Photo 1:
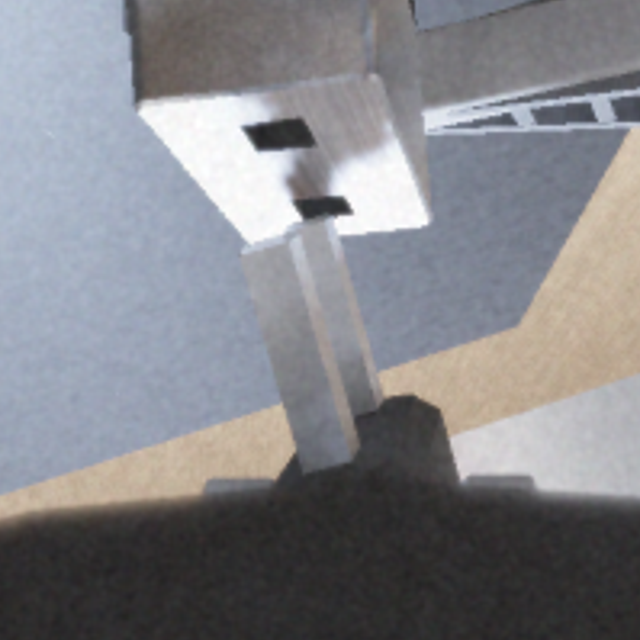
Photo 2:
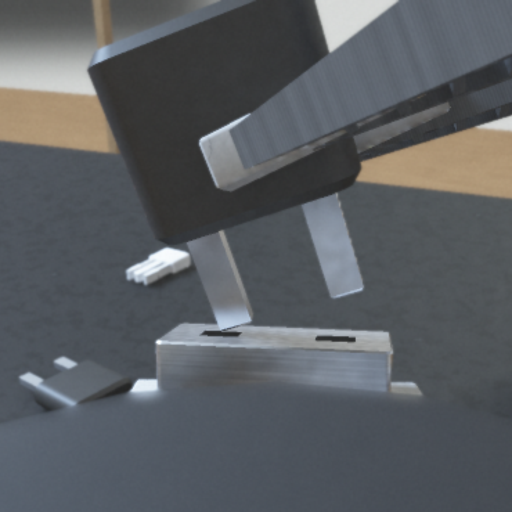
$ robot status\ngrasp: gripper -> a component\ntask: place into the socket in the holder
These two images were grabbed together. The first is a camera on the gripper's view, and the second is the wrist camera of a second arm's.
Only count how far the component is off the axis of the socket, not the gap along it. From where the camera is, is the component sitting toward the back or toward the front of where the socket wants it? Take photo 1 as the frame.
front
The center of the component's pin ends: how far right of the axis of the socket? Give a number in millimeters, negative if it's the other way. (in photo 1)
-1.5
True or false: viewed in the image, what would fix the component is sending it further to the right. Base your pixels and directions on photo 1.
True
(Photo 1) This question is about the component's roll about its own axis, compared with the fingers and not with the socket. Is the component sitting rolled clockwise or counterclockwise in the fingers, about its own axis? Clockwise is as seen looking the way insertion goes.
counterclockwise
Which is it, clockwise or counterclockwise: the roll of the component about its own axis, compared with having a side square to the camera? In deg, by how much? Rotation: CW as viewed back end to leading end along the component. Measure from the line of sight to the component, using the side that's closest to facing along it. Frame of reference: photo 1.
counterclockwise, 9°
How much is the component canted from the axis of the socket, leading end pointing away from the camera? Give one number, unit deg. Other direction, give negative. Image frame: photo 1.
-17
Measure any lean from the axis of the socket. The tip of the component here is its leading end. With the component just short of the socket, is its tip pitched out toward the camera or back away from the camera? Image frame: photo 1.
Out toward the camera
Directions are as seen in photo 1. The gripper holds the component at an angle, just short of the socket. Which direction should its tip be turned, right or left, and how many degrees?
Right, 12 degrees
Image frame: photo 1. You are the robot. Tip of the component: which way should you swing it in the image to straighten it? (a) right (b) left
a
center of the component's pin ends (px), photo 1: (289, 228)
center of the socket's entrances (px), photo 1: (303, 175)
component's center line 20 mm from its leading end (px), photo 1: (353, 451)
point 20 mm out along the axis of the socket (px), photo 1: (319, 402)
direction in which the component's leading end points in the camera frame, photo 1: [-0.27, -0.95, -0.18]
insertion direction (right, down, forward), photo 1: [-0.07, -0.99, 0.12]
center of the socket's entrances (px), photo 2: (277, 336)
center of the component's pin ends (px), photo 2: (292, 308)
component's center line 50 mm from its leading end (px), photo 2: (197, 31)
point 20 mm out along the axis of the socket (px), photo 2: (279, 229)
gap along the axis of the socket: 5.3 mm
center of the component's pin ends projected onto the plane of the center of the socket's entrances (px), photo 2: (291, 335)
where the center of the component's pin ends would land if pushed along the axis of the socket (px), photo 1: (284, 168)
